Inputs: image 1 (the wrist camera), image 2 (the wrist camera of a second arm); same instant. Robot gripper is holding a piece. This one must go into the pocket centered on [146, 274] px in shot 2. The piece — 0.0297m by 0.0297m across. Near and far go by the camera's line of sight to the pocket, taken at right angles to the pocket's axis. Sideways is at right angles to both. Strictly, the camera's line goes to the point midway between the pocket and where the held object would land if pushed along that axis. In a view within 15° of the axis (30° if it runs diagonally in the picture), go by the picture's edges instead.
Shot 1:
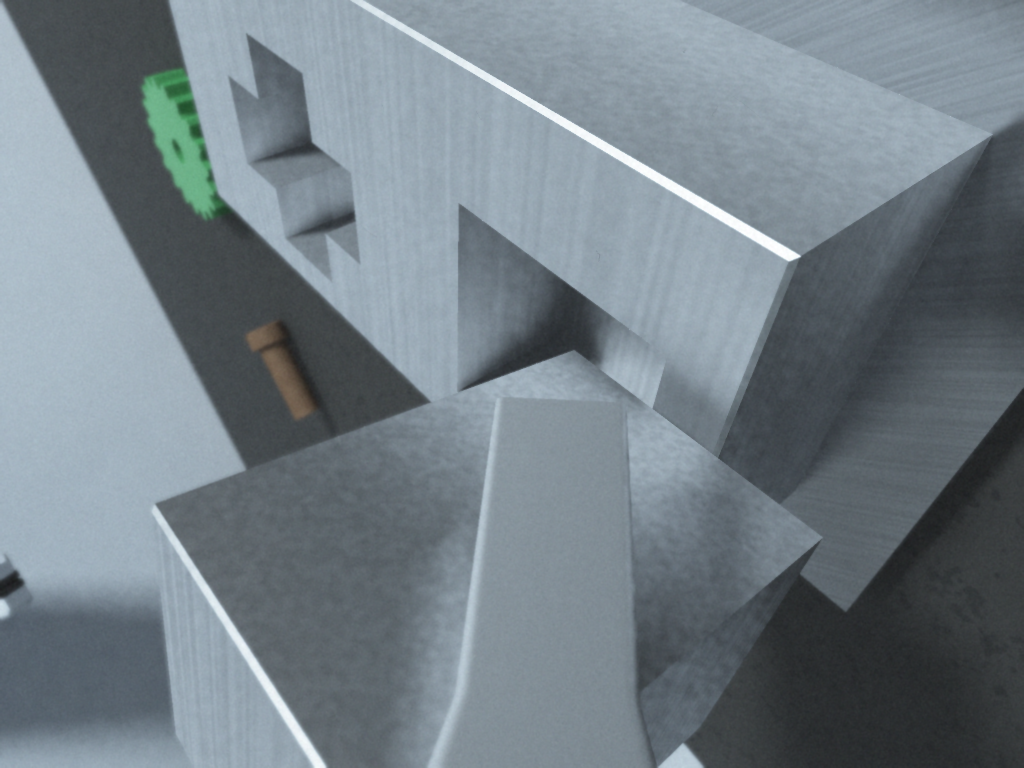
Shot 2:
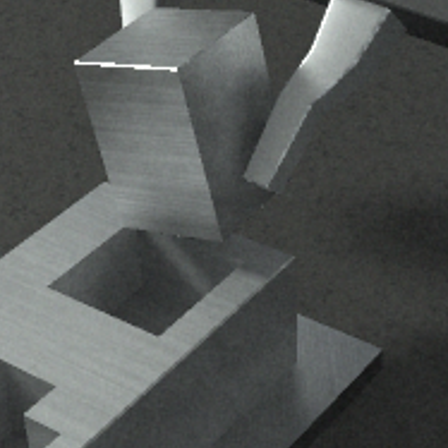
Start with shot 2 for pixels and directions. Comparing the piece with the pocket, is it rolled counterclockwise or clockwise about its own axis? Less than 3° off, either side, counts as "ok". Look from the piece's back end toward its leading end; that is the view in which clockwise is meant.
ok
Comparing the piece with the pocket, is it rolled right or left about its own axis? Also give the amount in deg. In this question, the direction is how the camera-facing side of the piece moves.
right, 2°
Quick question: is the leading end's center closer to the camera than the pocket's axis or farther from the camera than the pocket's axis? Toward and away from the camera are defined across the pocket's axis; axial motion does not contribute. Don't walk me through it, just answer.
farther
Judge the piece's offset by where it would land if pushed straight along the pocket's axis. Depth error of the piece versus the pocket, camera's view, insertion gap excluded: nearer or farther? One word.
farther
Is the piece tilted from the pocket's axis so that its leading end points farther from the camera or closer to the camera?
closer
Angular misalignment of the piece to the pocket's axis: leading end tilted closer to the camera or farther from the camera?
closer
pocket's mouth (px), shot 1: (539, 377)
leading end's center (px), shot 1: (640, 538)
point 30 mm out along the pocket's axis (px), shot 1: (327, 504)
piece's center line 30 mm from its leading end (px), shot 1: (406, 689)
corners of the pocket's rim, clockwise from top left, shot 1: (458, 202), (667, 356), (614, 539), (457, 391)
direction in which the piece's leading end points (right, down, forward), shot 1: [0.73, -0.28, 0.63]
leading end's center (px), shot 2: (208, 203)
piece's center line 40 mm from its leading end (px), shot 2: (167, 49)
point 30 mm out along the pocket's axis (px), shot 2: (136, 165)
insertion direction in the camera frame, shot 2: [0.03, 0.77, 0.63]
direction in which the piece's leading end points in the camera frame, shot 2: [0.21, 0.83, 0.52]
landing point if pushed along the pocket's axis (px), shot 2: (209, 226)
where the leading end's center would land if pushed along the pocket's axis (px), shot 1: (681, 505)
